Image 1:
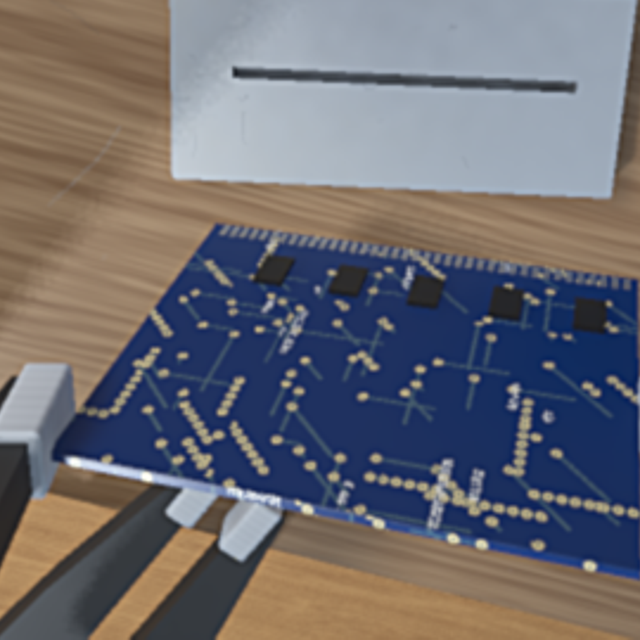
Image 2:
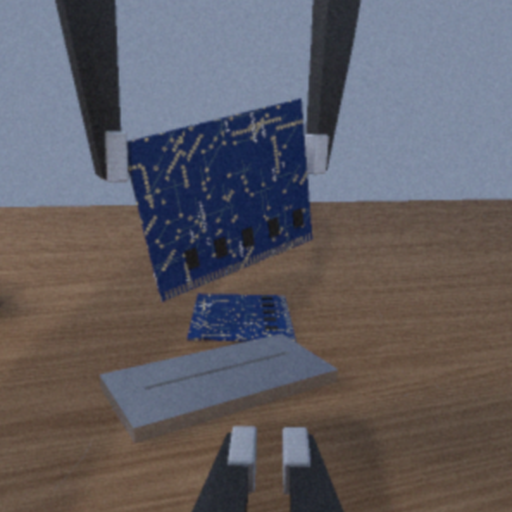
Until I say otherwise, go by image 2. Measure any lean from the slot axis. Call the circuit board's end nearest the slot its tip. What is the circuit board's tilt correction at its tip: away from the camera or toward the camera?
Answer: The tip needs 10° toward the camera.

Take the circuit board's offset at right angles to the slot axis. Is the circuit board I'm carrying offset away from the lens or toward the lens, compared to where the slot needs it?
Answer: It's offset toward the lens.

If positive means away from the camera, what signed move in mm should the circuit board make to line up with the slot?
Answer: +13 mm

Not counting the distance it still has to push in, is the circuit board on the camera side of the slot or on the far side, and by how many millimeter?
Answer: On the camera side, 13 mm.

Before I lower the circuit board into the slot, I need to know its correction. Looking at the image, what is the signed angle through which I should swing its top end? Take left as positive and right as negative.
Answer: -9°

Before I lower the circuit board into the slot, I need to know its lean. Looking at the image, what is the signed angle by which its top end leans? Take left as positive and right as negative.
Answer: 9°

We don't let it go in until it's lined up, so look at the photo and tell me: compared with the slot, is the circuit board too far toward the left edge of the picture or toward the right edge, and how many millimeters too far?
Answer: Toward the right edge, 9 mm

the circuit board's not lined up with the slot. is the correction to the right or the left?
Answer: to the left

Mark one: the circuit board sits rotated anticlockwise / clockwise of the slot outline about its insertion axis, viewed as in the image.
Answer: anticlockwise
